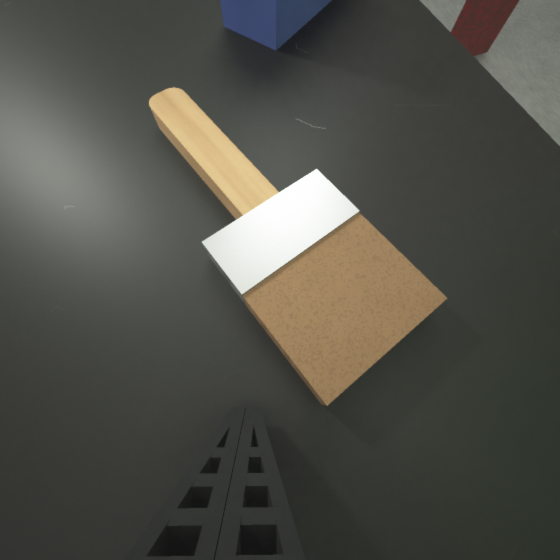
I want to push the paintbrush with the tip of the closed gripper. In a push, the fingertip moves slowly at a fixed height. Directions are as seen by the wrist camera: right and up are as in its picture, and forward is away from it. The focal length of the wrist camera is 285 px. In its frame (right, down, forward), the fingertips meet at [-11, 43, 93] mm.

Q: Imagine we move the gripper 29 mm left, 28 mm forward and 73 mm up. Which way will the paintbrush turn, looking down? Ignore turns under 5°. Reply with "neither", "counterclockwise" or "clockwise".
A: neither
